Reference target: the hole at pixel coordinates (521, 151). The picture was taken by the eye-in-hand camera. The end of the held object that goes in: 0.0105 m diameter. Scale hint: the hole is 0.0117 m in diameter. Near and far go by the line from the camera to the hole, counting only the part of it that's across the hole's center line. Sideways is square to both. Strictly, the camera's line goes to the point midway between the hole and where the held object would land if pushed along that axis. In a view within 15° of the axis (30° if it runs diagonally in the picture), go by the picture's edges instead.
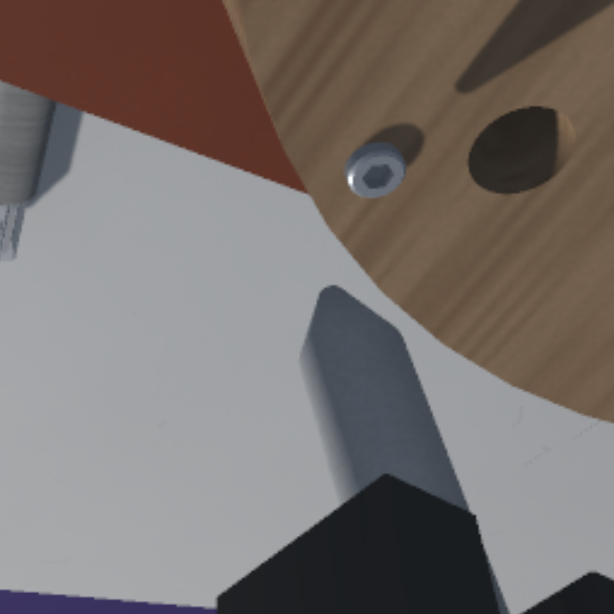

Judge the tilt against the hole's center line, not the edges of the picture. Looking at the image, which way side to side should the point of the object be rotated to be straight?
Left
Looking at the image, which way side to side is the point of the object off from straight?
Right
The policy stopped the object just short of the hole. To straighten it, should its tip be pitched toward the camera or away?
Its tip should be pitched toward the camera.
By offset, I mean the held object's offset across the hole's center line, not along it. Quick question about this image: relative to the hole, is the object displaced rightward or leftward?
It's displaced leftward.
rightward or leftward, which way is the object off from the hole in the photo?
leftward
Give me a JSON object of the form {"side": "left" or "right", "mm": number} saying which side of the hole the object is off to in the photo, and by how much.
{"side": "left", "mm": 24.2}
